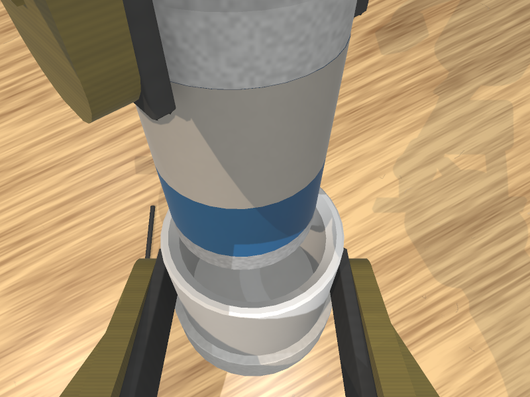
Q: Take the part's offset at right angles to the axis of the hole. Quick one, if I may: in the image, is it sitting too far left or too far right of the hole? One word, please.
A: left
